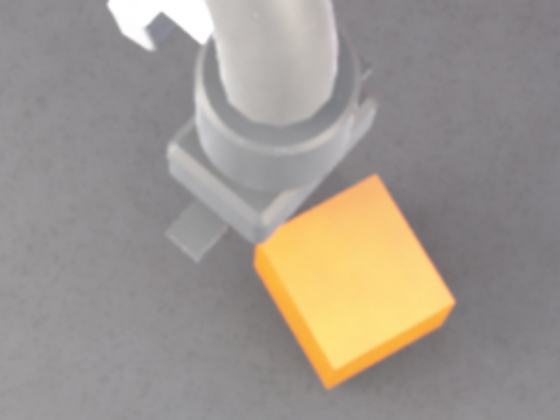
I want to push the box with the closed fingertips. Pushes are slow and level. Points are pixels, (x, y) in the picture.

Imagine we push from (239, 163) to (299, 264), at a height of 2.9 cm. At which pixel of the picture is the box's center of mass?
(351, 283)

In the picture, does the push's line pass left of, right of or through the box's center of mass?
Left of it

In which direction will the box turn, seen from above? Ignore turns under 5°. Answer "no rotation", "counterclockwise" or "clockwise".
counterclockwise
